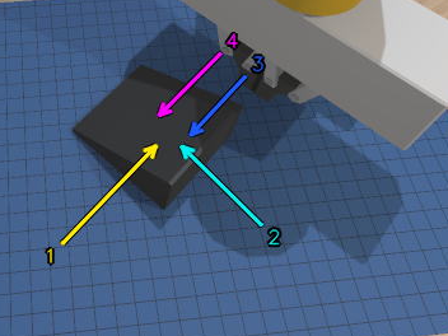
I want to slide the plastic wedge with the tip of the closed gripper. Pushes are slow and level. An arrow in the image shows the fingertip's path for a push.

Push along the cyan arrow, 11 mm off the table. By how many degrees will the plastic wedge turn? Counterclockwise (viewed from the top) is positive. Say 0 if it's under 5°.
0
